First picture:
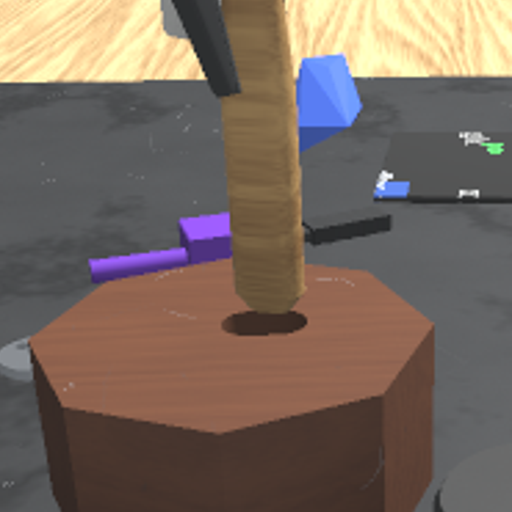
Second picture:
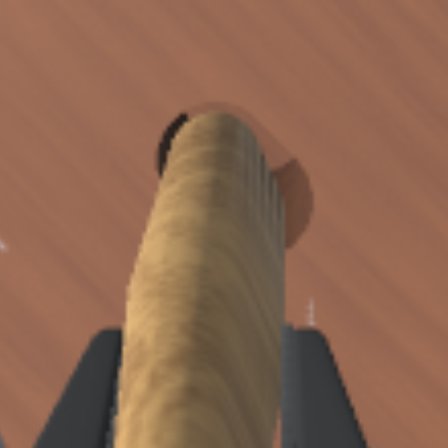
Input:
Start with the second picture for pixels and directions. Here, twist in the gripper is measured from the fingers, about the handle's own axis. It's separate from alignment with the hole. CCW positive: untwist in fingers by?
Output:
-24°
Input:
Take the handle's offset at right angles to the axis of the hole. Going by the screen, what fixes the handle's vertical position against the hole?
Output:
Bring it lower
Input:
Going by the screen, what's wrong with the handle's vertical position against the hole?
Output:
It's high
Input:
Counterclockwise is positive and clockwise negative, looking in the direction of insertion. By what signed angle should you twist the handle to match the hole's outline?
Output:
+20°
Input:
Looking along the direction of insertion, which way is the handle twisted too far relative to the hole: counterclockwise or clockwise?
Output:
clockwise
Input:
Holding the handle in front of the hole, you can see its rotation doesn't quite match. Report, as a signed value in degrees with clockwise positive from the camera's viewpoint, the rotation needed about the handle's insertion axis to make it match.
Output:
-20 degrees
